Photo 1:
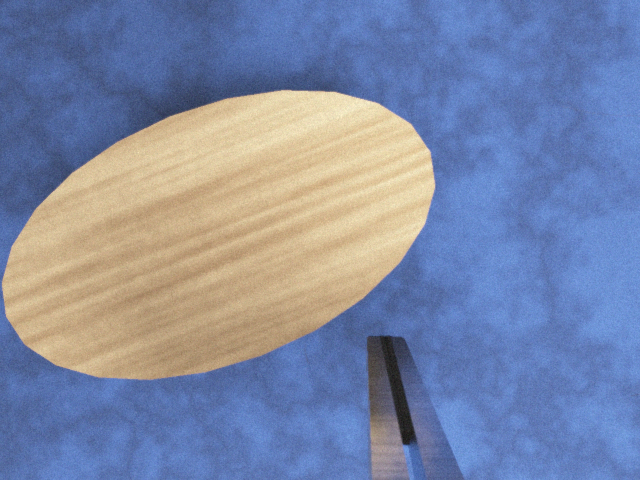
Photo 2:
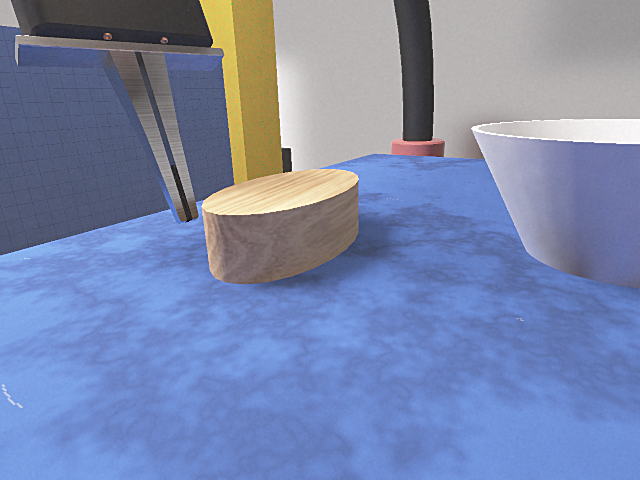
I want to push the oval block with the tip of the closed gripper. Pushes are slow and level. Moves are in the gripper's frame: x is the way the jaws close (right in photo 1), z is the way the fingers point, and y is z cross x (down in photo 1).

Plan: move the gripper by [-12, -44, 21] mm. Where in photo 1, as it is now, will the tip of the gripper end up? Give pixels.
[350, 205]

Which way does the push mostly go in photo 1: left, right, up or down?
up

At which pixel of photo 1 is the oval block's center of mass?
[232, 236]

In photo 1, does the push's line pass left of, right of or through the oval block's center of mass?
Right of it

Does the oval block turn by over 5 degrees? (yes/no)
yes
